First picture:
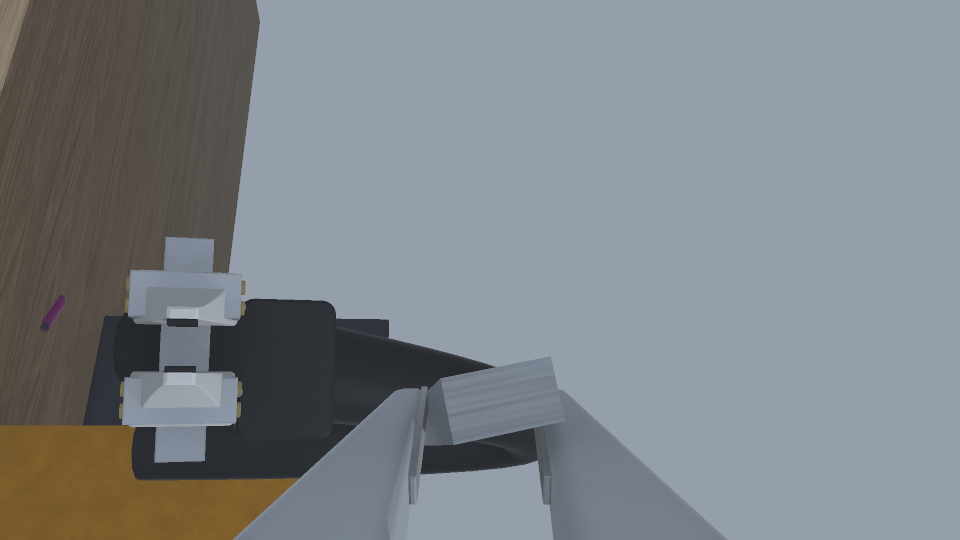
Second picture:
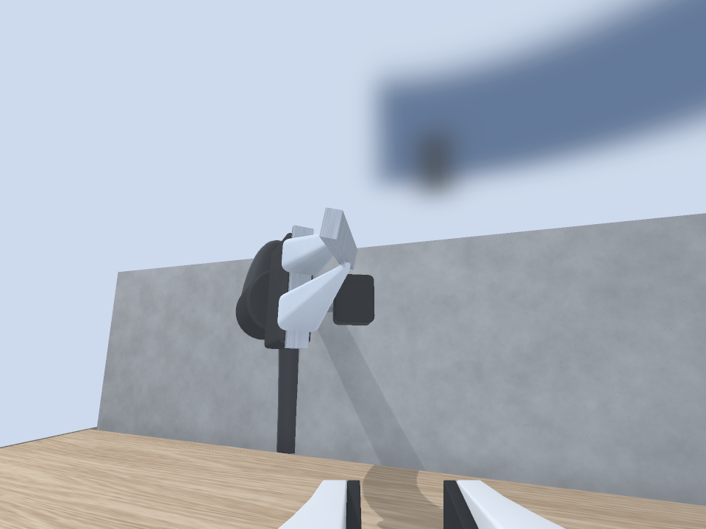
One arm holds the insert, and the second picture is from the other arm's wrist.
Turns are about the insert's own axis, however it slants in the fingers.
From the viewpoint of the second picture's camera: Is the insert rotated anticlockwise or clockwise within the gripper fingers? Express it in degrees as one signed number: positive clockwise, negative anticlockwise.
11.9
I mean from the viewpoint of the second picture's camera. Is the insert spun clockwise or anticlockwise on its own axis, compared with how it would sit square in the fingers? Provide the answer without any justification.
clockwise
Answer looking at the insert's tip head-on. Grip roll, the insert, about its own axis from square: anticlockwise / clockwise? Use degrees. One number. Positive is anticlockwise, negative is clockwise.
-11.9
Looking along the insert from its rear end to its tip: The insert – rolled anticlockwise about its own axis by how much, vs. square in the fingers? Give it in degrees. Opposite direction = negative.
11.9
